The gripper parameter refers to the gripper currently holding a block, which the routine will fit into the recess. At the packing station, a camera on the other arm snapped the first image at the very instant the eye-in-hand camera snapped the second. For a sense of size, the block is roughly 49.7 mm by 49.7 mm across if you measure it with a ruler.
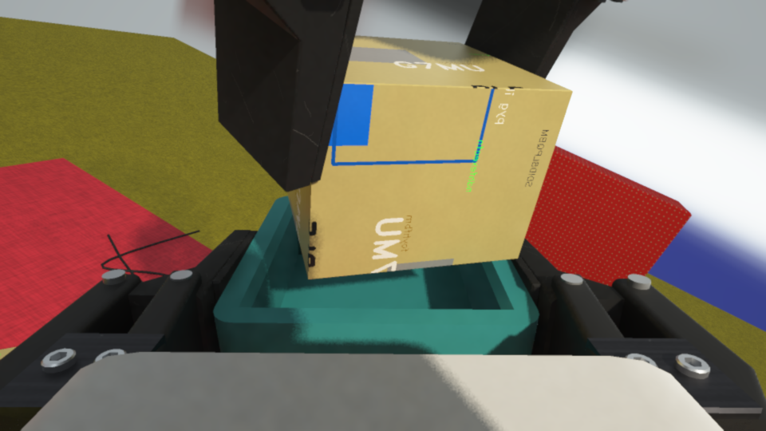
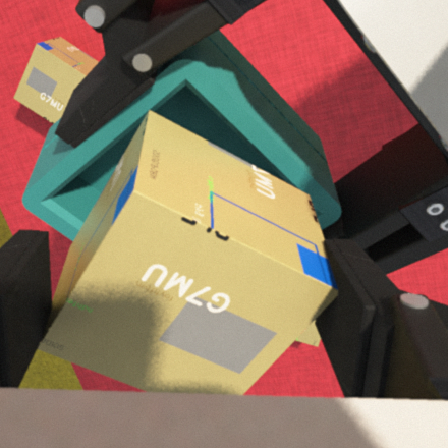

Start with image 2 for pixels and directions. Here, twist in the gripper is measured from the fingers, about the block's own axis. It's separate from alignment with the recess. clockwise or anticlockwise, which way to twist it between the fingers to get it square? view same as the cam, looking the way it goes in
anticlockwise
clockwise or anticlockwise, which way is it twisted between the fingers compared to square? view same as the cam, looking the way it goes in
clockwise
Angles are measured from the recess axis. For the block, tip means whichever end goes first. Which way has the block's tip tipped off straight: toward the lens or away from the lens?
Away from the lens, by 8°.
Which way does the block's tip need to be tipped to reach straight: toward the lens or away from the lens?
Toward the lens, by 8°.
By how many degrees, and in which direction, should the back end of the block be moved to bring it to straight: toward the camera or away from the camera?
8°, away from the camera
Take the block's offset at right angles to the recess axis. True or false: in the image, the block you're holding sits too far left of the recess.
False
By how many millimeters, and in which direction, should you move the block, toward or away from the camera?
5.2 mm away from the camera
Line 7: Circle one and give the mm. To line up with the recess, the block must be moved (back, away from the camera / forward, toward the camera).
Back, away from the camera, 5.2 mm
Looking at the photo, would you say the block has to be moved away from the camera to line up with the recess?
Yes
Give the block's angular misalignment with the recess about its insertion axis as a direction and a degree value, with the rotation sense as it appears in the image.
anticlockwise 17 deg
